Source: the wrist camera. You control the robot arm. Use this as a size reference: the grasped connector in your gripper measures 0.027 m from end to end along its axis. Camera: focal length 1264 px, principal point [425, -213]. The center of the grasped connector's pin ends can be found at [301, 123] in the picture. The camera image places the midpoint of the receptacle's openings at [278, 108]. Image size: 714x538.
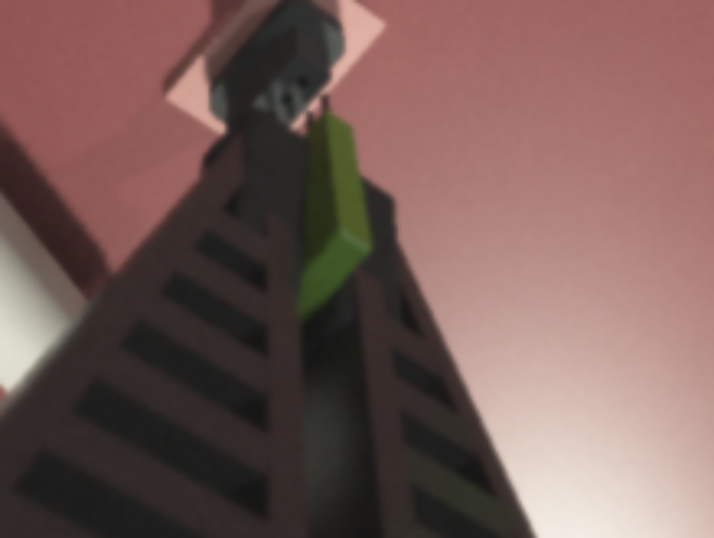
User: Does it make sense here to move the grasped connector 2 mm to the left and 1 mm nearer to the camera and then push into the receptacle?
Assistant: Yes. It's already straight, so go ahead.

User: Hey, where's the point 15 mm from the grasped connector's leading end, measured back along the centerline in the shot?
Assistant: [307, 204]

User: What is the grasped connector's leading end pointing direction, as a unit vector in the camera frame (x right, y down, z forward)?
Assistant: [-0.13, -0.26, 0.96]

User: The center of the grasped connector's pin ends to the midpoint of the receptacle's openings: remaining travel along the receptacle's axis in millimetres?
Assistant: 1 mm

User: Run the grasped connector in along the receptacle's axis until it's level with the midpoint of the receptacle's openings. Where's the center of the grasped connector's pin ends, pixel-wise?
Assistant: [301, 118]

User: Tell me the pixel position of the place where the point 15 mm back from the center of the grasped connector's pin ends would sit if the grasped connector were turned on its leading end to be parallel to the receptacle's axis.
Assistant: [307, 204]

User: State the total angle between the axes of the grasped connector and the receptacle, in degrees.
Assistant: 0°
